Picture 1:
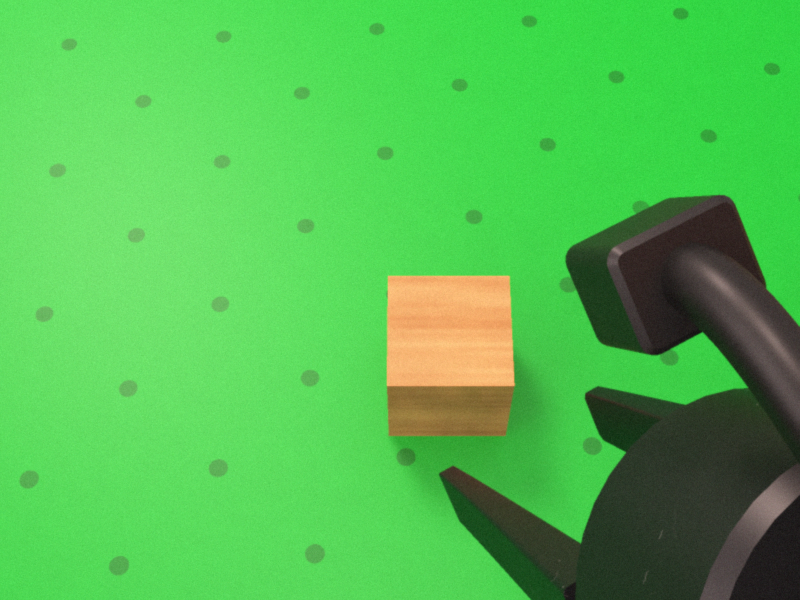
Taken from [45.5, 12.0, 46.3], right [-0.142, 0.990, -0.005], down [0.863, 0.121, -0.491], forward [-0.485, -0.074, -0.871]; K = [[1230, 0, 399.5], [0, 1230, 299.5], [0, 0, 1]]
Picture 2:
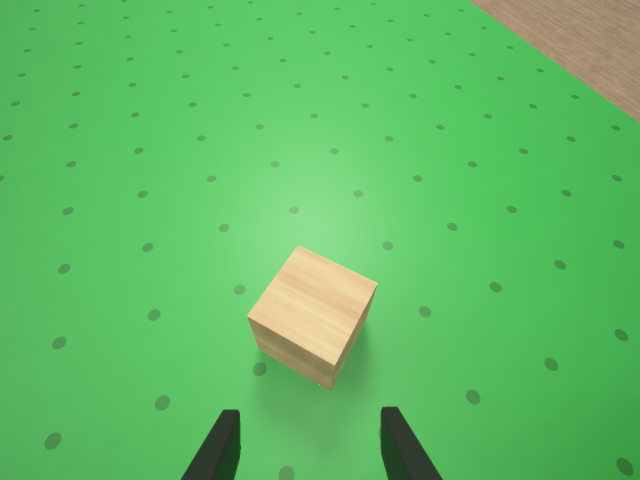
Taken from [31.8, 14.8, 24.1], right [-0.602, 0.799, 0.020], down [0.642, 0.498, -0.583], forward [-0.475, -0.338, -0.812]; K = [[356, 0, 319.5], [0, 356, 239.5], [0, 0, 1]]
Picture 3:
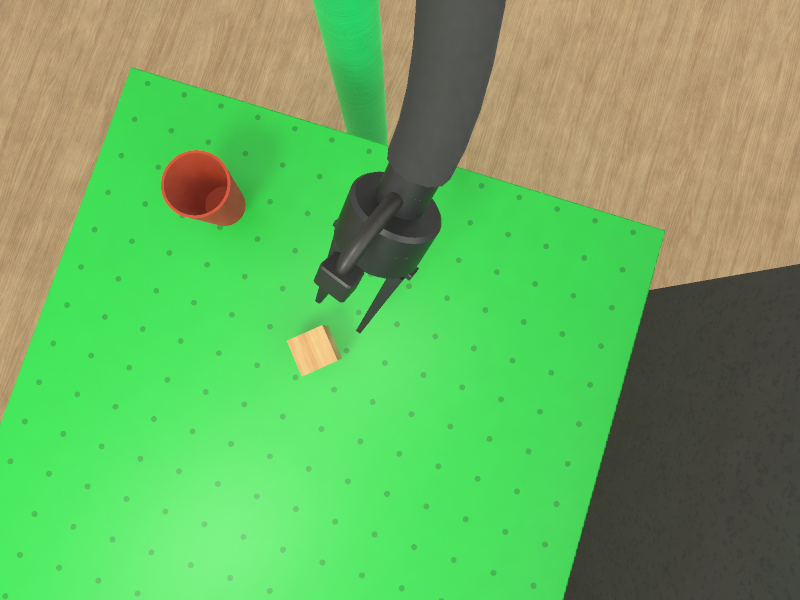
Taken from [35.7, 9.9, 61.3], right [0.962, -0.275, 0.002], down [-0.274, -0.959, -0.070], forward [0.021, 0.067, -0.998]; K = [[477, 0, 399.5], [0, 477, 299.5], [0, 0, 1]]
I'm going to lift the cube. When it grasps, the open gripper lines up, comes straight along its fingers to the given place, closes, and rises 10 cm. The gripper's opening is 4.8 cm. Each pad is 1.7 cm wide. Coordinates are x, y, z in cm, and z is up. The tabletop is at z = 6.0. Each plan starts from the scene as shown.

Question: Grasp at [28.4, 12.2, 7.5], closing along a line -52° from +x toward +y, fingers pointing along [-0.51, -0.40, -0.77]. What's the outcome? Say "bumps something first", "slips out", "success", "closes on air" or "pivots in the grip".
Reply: slips out

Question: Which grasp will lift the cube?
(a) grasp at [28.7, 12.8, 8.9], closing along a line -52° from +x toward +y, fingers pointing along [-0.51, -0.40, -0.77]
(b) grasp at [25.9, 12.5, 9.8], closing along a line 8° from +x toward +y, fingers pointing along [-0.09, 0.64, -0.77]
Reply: (b)
